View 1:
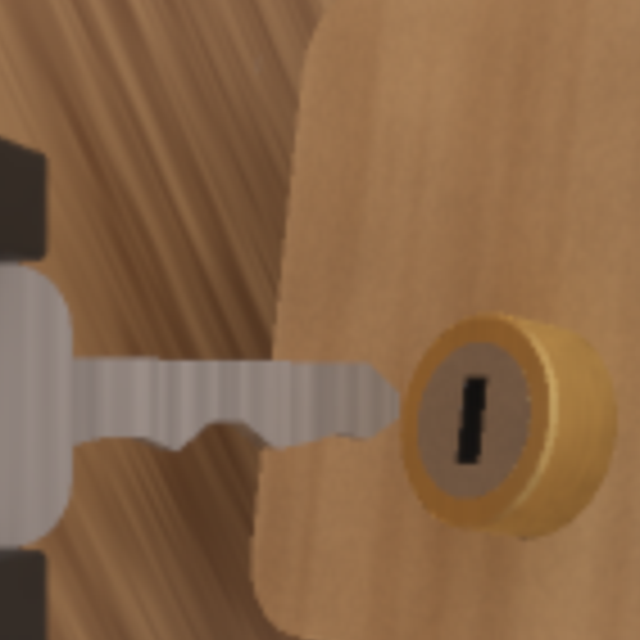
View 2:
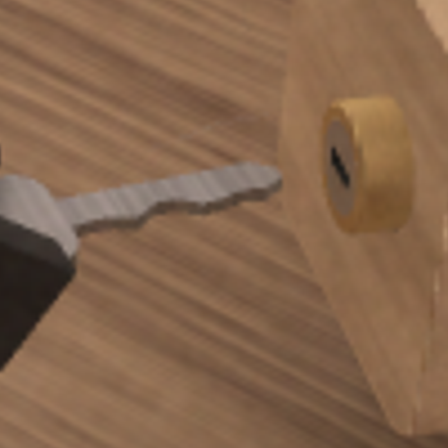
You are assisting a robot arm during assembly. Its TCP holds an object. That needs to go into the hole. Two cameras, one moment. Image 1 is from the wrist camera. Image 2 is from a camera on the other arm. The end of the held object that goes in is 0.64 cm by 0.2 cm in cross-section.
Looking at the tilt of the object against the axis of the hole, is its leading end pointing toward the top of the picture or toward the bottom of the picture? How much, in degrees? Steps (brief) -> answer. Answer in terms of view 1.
Leading end at (389, 405)
30 mm back along its center line: (52, 405)
If it were straight, that would be at (56, 345)
The difference has a component of 59.8 px toward the bottom of the picture
At about 14.96 px/mm, that's 59.8 / 14.96 = 4.0 mm
Its tail end leans asin(4.0 / 30) = 8° that way, so its leading end points toward the top of the picture
=> 8° up
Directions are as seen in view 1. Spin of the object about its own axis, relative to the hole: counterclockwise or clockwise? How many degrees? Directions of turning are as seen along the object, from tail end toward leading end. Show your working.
Across its leading end, its midline runs from (389, 393) to (389, 418)
Matched to the hole, that would run from (389, 393) to (389, 418)
So it's rolled about 0°
=> 0°
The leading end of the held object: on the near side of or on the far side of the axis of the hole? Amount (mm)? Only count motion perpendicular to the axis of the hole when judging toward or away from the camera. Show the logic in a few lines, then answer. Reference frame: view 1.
View 1: leading end at (389, 405), hole at (472, 419)
View 2: leading end at (279, 178), hole at (340, 168)
Let g be the gap along the axis, d the offset away from view 1's camera, and s the offset downward in view 1
s ≈ 0.0 mm
In view 1 it looks 6.3 mm out along the axis: 0.72 g + 0.69 d = 6.3
In view 2 it looks 0.5 mm across the axis (down is positive): 0.72 d + 0.7 s = 0.5
Solving: g = 8.1 mm, d = 0.7 mm
=> 0.7 mm to the far side
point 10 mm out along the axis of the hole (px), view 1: (376, 402)
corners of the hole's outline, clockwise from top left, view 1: (465, 376), (488, 376), (479, 464), (456, 463)
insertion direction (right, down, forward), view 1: [0.79, 0.13, 0.59]
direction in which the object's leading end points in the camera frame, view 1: [0.80, 0.00, 0.60]
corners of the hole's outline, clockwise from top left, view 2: (332, 144), (349, 175), (347, 192), (330, 160)
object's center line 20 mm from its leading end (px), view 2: (132, 207)
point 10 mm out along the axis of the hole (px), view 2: (265, 176)
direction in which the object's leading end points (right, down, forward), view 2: [0.90, -0.22, 0.38]
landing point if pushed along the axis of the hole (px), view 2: (339, 172)
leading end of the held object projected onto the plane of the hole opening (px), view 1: (466, 419)
